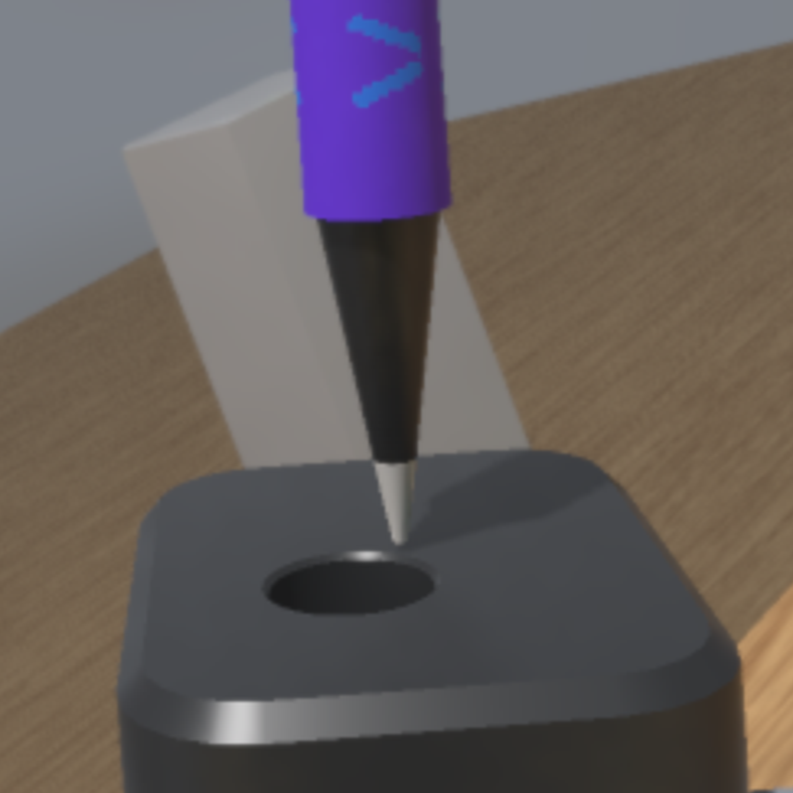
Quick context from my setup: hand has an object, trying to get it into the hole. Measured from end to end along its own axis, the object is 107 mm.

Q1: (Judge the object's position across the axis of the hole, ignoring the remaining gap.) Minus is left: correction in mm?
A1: -2.8 mm
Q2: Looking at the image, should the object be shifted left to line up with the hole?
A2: Yes
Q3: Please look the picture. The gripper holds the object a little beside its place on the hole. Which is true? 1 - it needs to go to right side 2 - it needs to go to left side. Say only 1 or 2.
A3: 2
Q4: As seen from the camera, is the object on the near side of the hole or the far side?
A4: far
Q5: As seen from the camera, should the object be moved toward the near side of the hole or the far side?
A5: near
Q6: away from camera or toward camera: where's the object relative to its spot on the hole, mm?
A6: away from camera, 4.3 mm
